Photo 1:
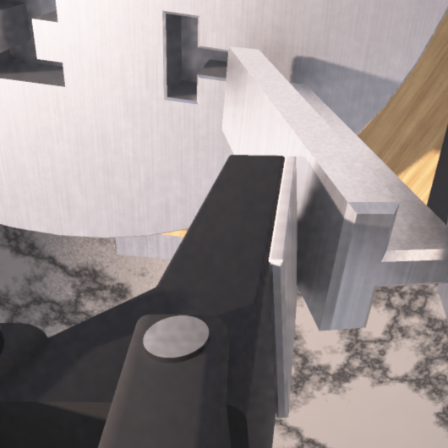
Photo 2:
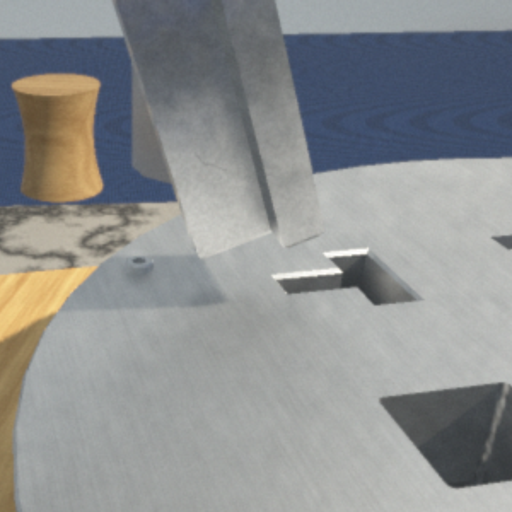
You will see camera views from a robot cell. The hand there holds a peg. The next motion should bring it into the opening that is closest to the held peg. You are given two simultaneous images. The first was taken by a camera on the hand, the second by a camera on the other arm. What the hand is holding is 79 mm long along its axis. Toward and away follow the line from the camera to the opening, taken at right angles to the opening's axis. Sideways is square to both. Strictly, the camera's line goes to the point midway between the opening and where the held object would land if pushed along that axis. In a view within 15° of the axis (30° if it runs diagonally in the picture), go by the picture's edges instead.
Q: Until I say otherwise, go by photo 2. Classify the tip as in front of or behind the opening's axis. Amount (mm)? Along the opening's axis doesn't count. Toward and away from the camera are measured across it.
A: 3.8 mm in front
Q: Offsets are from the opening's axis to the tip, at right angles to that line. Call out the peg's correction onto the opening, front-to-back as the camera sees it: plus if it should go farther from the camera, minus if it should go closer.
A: +3.8 mm
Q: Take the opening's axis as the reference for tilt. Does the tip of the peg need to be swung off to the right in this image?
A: No.
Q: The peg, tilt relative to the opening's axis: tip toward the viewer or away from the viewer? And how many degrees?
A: 7.8 degrees away
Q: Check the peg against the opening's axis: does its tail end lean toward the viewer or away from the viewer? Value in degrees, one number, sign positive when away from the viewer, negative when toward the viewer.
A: -7.8
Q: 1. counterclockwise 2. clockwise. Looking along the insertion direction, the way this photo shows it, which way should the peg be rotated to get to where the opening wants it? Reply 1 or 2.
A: 1
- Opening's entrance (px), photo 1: (206, 63)
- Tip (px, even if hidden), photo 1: (264, 91)
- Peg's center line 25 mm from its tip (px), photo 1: (292, 127)
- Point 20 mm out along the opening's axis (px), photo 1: (190, 83)
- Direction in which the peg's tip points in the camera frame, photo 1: [-0.32, -0.53, 0.78]
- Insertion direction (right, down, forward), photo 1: [0.00, -0.53, 0.85]
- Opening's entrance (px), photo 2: (337, 278)
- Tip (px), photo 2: (251, 234)
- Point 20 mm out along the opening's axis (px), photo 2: (353, 166)
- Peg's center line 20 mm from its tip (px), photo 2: (220, 124)
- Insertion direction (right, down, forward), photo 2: [0.01, 0.83, 0.55]
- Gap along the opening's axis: 8.5 mm
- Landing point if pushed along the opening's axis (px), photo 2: (247, 280)
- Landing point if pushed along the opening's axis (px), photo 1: (267, 82)
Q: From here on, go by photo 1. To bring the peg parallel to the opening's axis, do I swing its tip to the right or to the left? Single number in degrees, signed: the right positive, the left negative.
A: 16.9
